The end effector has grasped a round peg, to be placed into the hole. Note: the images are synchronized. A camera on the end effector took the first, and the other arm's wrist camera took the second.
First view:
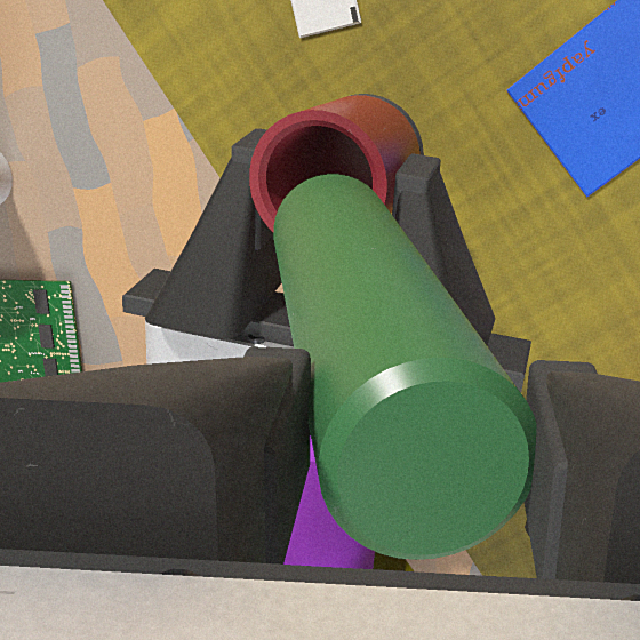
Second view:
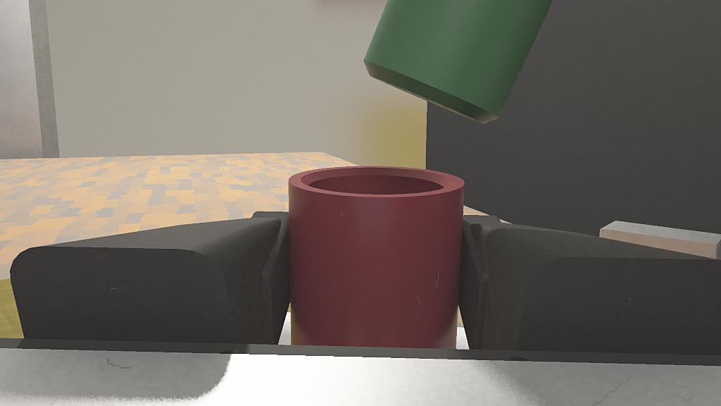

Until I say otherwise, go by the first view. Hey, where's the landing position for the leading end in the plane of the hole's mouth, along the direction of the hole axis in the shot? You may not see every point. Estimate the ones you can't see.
[349, 216]
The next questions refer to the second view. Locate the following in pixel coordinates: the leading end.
[426, 99]
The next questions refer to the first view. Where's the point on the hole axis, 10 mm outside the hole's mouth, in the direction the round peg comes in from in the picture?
[304, 190]
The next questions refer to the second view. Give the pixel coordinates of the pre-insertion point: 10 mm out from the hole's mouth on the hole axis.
[377, 128]
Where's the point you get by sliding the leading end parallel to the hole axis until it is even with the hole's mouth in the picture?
[423, 186]
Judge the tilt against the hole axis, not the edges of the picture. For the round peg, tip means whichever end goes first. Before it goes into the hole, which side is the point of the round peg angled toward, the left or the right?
It's angled toward the left.
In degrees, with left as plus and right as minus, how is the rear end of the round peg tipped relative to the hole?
-22°
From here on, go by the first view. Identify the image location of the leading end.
[331, 230]
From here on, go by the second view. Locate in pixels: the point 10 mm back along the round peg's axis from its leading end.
[449, 46]
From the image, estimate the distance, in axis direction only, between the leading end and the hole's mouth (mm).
15.9
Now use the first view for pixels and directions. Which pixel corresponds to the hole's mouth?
[317, 183]
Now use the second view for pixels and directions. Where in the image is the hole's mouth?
[376, 179]
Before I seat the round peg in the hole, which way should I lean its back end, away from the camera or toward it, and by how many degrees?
Toward the camera, by 2 degrees.
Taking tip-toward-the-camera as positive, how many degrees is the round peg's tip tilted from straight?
2 degrees
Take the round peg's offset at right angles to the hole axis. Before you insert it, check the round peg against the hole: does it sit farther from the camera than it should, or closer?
Closer
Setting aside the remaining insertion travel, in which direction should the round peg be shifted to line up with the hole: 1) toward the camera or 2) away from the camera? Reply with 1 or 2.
2
